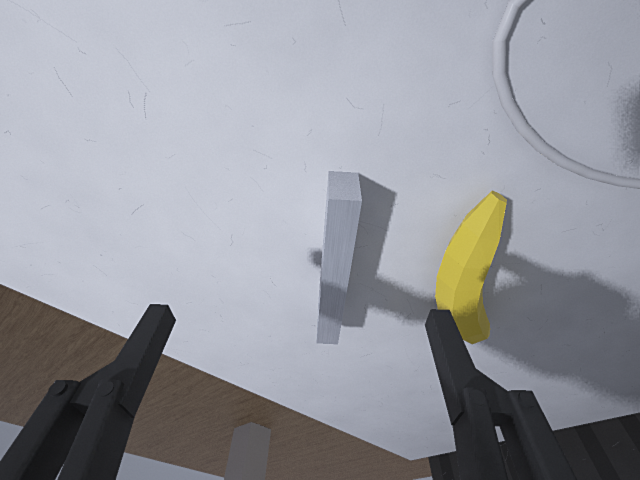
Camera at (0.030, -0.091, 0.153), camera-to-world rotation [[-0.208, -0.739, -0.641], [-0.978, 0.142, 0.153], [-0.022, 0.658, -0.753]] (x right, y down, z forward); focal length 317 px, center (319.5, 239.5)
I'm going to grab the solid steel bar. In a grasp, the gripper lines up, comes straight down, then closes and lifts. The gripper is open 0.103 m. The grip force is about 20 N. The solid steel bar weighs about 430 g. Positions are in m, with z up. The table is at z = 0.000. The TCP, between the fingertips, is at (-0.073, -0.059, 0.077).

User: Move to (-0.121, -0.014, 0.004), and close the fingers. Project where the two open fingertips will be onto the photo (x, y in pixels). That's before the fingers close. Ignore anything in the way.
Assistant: (187, 273) and (335, 276)

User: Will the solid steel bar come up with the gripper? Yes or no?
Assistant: No
